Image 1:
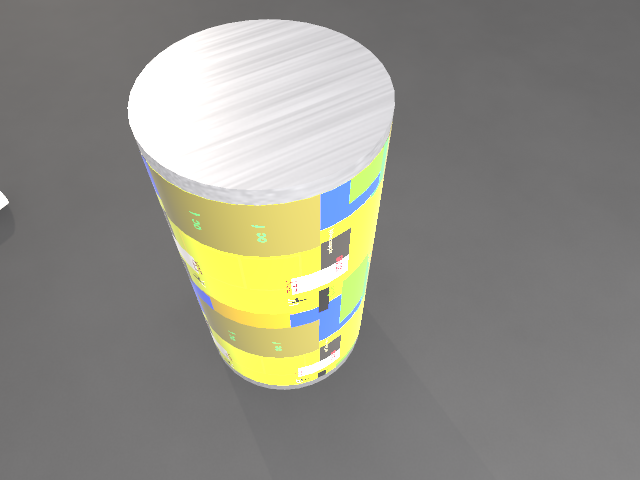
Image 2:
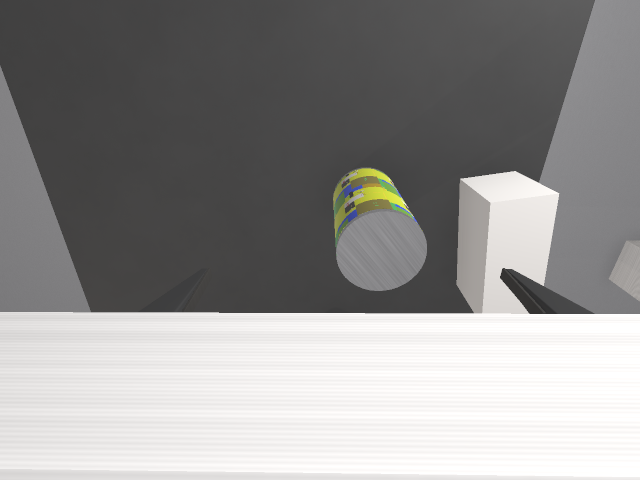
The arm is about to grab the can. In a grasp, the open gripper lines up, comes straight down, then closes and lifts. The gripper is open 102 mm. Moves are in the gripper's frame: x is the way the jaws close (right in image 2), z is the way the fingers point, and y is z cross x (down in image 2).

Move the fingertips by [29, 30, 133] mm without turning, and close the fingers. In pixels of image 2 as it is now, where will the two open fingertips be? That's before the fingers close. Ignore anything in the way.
[310, 212] and [447, 211]

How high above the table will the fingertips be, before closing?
103 mm

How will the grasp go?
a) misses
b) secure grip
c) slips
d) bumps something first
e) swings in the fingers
c

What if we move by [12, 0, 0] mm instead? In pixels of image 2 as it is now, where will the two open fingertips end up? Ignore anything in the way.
[246, 272] and [536, 272]

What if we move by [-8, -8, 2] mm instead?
[188, 249] and [481, 249]

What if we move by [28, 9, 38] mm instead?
[299, 246] and [518, 246]

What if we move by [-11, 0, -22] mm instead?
[152, 311] and [497, 312]
